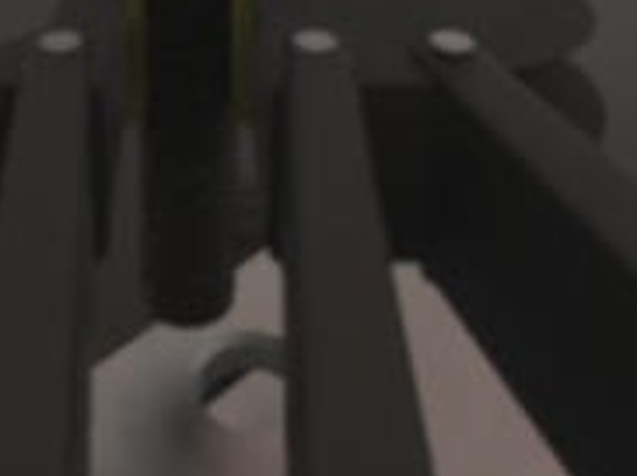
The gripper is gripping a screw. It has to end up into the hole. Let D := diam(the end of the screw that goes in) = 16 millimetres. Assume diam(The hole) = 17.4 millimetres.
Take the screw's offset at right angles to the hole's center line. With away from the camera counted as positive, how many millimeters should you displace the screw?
-6 mm
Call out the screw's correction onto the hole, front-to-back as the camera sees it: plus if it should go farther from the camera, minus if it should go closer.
-6 mm
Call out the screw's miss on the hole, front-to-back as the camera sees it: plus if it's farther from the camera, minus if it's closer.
+6 mm
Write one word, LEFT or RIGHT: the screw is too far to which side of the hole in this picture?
LEFT
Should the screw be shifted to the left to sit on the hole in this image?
No
